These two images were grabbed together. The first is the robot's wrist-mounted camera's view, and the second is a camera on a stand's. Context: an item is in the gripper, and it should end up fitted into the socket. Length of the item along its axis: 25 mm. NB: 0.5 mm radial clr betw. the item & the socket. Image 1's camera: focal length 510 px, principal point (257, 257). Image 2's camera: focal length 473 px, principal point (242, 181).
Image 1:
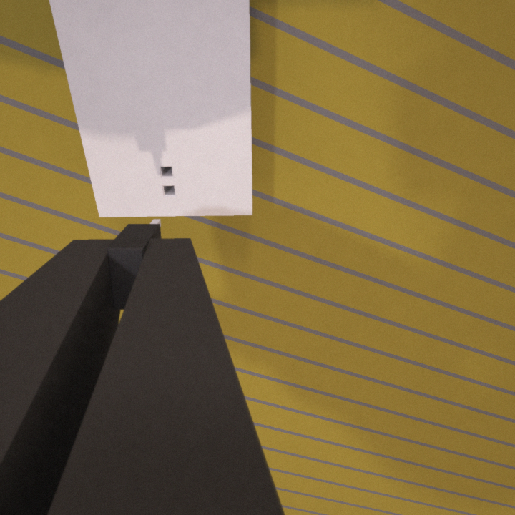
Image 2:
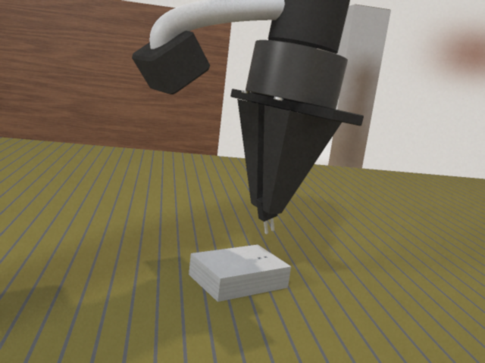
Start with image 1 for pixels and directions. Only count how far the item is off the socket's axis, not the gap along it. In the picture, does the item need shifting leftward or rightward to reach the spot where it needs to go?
It needs shifting leftward.
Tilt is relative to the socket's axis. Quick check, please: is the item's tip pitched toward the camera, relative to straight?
No
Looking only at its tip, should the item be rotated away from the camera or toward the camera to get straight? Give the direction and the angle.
Toward the camera, 16°
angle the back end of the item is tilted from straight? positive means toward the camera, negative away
+16°
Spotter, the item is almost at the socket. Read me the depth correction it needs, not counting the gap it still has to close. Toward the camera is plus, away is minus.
+2.7 mm
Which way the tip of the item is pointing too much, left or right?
It points too much to the right.
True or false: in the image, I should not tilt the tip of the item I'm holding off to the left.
False
